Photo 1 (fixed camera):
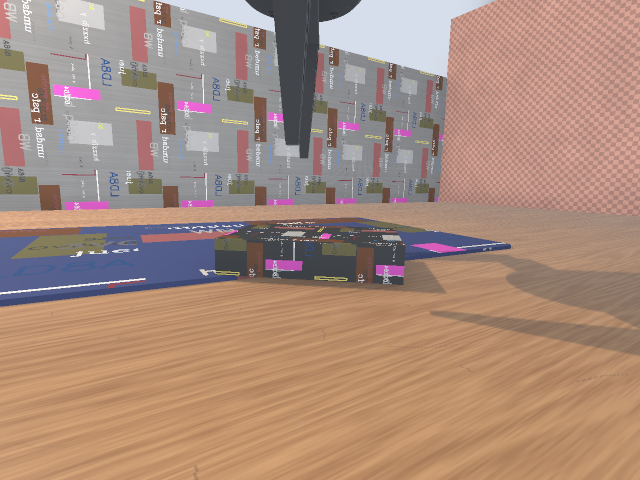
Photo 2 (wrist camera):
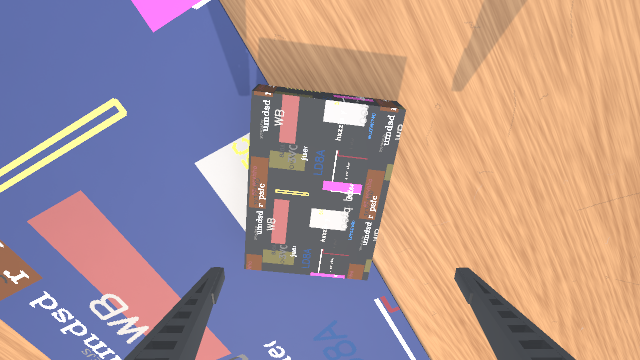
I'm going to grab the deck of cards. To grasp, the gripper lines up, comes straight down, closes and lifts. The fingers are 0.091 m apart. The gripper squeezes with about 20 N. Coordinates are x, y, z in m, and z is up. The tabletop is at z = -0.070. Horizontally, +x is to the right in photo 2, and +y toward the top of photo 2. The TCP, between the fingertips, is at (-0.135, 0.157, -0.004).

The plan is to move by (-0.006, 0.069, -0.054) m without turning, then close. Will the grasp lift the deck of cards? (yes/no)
no
